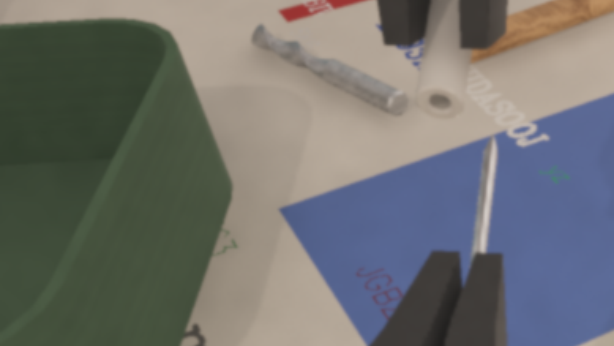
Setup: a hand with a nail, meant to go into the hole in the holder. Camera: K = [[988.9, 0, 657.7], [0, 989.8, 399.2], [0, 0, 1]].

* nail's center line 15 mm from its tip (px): (484, 207)
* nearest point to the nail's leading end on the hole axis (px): (439, 105)

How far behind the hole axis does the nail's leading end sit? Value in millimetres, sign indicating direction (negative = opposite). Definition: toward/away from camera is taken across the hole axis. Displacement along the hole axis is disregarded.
5

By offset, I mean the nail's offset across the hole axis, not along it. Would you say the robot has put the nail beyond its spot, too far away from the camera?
Yes
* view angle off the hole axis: 50°
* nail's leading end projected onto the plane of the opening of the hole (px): (492, 134)
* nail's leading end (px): (492, 135)
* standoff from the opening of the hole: 0 mm
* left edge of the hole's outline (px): (428, 102)

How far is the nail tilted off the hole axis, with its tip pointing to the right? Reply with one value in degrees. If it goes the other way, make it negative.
0

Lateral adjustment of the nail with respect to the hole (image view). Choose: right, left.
Left
